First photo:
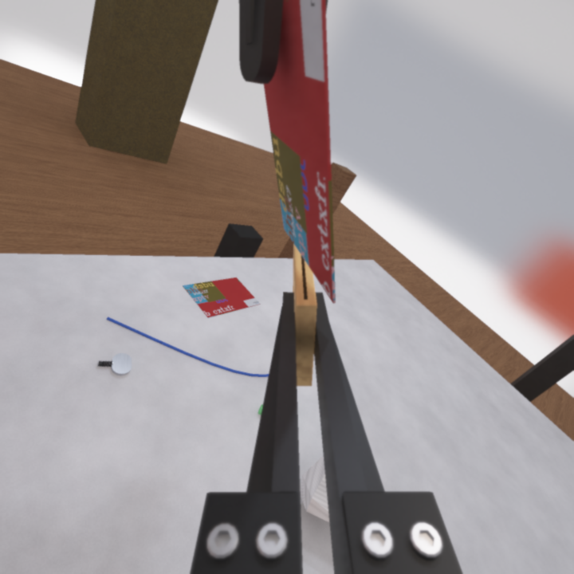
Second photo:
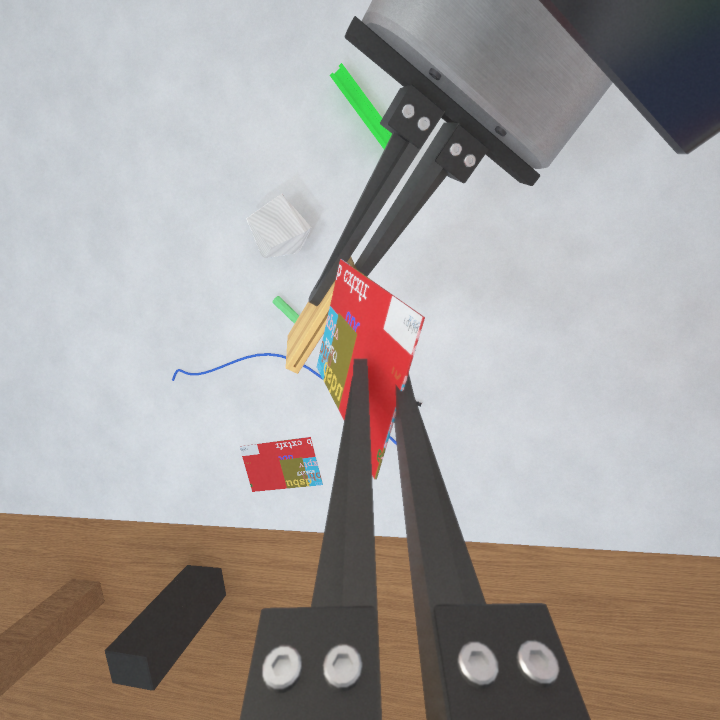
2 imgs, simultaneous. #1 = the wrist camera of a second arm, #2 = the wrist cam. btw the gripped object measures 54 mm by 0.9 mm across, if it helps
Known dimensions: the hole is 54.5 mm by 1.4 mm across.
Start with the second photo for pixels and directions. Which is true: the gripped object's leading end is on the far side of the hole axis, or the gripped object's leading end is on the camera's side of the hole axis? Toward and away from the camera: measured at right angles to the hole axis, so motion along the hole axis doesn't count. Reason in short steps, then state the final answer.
The second photo: tip at [328, 315], hole at [321, 324]
The first photo: tip at [305, 260], hole at [303, 263]
Let g be the gap along the axis, d the offset away from the second photo's camera, and s the offset to the right in the second photo
s ≈ 4.1 mm
In the second photo it looks -3.9 mm out along the axis: 0.39 g + 0.92 d - 0.02 s = -3.9
In the first photo it looks 1.1 mm out along the axis: 0.88 g + 0.35 d - 0.3 s = 1.1
Solving: g = 5.2 mm, d = -6.3 mm
Answer: camera's side
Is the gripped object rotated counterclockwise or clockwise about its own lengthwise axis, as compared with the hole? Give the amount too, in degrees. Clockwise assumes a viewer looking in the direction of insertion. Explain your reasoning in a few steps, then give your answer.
Across its tip, its midline runs from [317, 364] to [340, 262]
Matched to the hole, that would run from [302, 360] to [355, 267]
So it's rolled about 18° counterclockwise
Answer: counterclockwise, 18°
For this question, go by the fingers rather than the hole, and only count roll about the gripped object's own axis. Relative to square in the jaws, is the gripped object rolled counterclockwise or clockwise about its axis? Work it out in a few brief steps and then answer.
Across its tip, its midline runs from [317, 364] to [340, 262]
Square in the fingers, that would run from [330, 364] to [326, 261]
So it's rolled about 15° clockwise
Answer: clockwise
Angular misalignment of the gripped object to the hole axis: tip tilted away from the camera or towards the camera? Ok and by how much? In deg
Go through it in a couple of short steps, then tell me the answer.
Tip at [328, 315]
50 mm back along its center line: [360, 356]
If it were straight, that would be at [336, 366]
The difference has a component of 5.1 px towards the camera
At about 2.38 px/mm, that's 5.1 / 2.38 = 2.1 mm
Its tail end leans asin(2.1 / 50) = 2° that way, so its tip points away from the camera
Answer: away, 2°
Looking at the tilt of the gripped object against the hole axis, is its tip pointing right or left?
left
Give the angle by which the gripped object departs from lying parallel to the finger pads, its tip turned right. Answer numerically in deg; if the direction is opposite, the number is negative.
-18
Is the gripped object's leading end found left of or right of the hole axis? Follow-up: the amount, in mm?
right, 4.1 mm
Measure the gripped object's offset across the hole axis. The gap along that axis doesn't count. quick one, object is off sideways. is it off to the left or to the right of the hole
to the right
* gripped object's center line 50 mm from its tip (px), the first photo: [292, 124]
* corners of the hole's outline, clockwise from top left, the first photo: [299, 237], [302, 237], [307, 298], [303, 298]
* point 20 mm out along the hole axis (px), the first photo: [304, 217]
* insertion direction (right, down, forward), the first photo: [-0.01, 0.86, 0.51]
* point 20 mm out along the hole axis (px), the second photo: [323, 341]
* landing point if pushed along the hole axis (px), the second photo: [328, 311]
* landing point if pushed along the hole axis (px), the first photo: [305, 271]
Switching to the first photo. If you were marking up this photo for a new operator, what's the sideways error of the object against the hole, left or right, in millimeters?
Right, 1.1 mm
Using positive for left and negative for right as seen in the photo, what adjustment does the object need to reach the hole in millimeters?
+1.1 mm
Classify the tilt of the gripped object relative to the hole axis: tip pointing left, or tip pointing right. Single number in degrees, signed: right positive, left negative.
6
